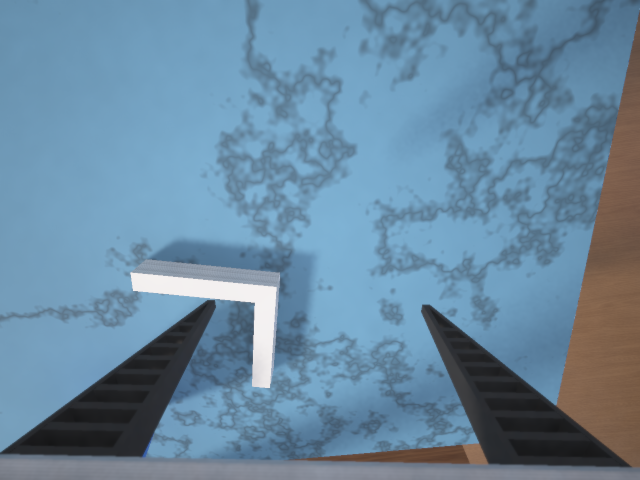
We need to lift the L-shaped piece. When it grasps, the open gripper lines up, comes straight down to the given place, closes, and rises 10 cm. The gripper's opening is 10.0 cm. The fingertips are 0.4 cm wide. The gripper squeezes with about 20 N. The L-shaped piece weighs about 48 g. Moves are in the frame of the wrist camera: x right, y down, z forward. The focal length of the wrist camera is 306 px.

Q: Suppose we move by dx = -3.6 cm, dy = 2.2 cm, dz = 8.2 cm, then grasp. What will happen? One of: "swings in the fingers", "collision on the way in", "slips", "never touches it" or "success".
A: success

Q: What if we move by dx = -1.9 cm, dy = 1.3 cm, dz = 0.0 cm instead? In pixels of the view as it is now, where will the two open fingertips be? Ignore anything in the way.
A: [176, 329] and [382, 333]

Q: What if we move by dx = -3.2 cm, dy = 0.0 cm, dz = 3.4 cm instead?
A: [181, 292] and [349, 295]

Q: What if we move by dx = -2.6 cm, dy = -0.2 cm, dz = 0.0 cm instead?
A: [162, 299] and [369, 303]

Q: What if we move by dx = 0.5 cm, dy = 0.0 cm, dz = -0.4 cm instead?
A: [223, 306] and [436, 310]

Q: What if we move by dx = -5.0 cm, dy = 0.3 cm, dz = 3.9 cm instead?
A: [156, 295] and [319, 299]

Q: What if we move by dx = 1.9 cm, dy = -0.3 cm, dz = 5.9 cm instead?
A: [272, 281] and [420, 284]

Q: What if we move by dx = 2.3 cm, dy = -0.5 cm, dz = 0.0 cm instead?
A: [263, 292] and [469, 297]

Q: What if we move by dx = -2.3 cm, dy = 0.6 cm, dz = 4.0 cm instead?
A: [200, 300] and [362, 304]
